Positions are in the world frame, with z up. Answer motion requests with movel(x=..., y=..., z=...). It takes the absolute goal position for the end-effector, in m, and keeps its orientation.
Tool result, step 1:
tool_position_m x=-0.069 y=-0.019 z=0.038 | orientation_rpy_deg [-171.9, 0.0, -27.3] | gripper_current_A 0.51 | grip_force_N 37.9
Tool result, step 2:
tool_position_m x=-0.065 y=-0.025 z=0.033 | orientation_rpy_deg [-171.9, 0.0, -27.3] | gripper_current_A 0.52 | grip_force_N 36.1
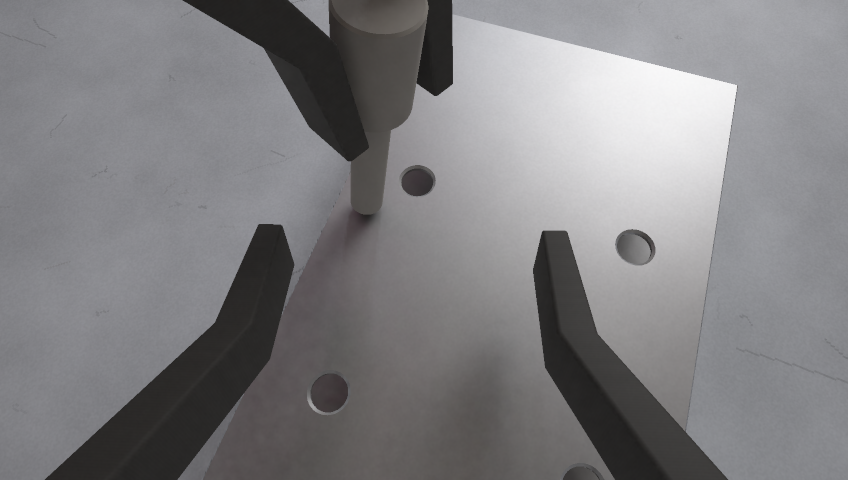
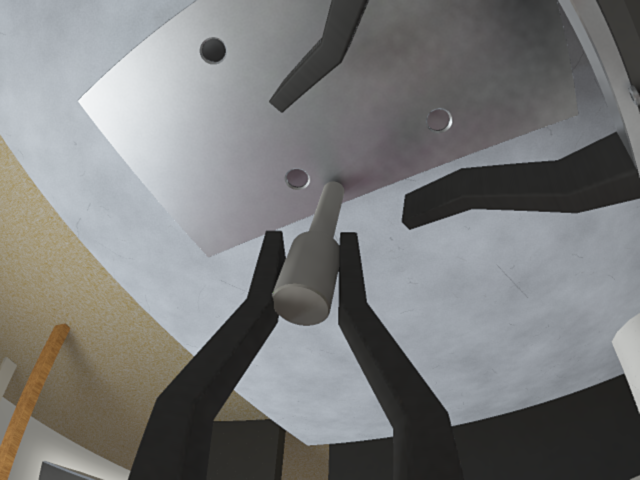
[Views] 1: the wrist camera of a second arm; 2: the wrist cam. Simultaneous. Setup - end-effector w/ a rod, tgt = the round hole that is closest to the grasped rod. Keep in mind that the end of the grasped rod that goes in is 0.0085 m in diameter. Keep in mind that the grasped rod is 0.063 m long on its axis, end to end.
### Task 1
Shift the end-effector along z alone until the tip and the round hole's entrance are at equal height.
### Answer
movel(x=-0.065, y=-0.025, z=0.031)
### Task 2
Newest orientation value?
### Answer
[-171.9, 0.0, -27.3]
